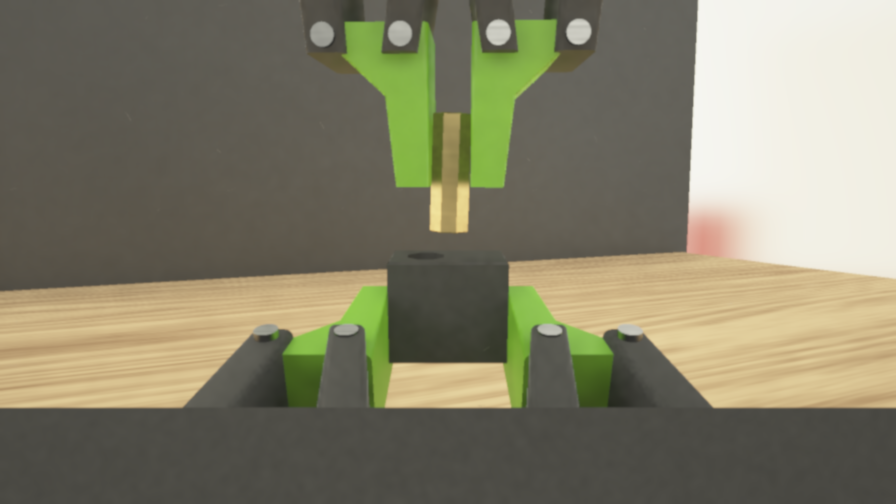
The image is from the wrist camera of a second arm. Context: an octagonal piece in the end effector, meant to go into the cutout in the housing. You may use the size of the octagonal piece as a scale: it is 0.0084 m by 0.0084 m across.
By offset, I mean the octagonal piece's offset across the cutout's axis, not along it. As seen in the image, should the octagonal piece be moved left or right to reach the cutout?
Left

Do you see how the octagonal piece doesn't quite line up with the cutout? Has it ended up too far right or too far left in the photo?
It's ended up too far right.

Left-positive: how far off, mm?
-5.5 mm

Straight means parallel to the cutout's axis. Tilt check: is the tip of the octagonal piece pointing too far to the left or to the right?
left

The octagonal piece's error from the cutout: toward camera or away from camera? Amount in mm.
Toward camera, 6.5 mm.

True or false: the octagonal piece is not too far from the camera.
True

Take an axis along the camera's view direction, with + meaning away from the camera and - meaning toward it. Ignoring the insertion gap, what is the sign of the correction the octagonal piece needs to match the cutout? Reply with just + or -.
+
